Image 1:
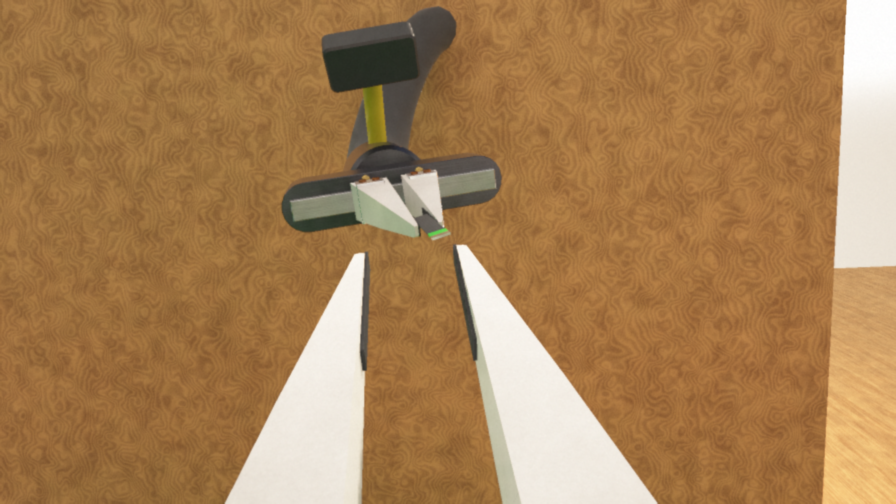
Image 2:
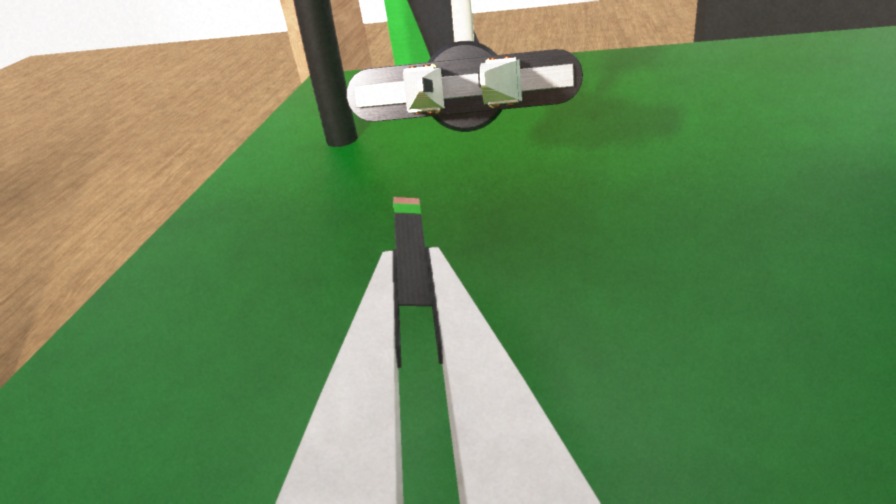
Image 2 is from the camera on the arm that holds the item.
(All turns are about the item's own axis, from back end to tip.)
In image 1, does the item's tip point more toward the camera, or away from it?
toward
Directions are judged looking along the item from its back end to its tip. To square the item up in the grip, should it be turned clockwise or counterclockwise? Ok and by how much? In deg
counterclockwise, 8.2°
